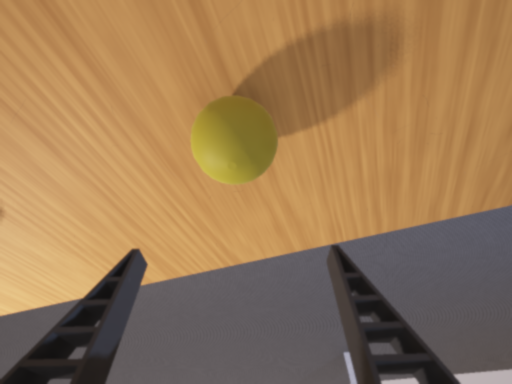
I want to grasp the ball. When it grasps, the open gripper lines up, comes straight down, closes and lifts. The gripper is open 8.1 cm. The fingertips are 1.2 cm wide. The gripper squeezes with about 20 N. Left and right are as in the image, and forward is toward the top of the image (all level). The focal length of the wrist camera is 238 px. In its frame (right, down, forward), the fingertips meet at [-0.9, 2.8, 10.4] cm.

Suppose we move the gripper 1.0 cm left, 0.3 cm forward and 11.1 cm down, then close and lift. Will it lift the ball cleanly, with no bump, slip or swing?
Yes

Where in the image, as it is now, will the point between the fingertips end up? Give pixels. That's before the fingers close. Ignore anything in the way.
[231, 132]

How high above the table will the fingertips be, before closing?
2.1 cm

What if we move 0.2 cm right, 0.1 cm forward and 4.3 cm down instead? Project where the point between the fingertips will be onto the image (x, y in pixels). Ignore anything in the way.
[244, 190]

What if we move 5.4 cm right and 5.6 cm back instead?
[331, 310]

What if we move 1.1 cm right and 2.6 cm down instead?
[260, 212]

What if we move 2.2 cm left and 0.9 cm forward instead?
[182, 242]

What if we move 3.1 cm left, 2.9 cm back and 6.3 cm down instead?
[199, 204]

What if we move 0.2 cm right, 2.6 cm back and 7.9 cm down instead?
[245, 187]
